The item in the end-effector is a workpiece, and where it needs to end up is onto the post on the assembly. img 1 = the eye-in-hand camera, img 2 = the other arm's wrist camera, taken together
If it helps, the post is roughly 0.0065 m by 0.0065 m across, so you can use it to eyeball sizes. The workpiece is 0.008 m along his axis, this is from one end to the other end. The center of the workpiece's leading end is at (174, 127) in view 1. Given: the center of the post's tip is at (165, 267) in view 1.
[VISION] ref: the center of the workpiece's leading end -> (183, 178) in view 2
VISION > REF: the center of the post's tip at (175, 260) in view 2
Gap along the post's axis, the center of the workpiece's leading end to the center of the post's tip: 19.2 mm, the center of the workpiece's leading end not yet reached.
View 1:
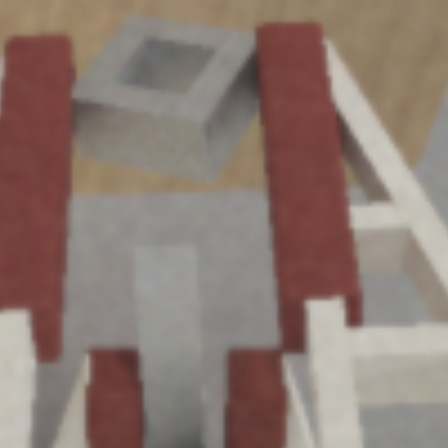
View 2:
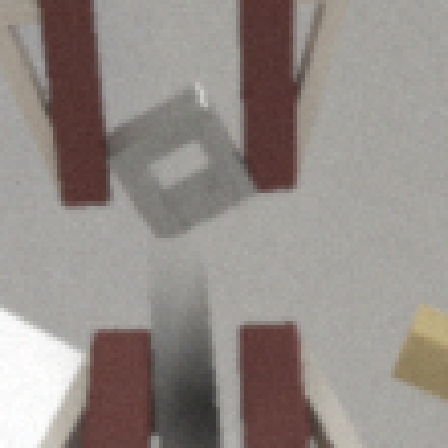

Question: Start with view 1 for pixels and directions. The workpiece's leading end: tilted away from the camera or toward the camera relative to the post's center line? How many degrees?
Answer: 3 degrees toward
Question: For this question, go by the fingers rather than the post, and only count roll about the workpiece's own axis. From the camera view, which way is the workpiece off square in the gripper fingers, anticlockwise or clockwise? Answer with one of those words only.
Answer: clockwise
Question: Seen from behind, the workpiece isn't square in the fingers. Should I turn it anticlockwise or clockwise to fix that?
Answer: anticlockwise
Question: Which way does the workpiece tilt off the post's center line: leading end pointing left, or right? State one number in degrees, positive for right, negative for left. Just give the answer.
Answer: +4
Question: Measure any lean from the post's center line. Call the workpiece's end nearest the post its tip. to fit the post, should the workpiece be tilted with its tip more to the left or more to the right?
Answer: left
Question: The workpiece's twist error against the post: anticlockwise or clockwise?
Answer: The twist error is clockwise.
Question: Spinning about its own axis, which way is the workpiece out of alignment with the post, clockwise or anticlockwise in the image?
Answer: It's out clockwise.
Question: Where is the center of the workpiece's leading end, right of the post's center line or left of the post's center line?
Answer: Right
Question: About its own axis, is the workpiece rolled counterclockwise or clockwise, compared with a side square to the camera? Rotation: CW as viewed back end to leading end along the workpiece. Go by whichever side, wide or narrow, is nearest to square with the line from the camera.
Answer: Clockwise
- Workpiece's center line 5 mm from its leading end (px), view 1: (168, 86)
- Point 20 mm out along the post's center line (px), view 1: (156, 122)
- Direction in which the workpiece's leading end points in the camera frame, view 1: [0.14, 0.85, 0.51]
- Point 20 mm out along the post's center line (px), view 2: (169, 174)
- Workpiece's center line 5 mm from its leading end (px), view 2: (178, 161)
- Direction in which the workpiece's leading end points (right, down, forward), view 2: [0.13, 0.53, -0.84]
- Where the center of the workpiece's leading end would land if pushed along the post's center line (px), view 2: (190, 260)
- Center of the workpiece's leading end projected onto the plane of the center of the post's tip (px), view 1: (182, 265)
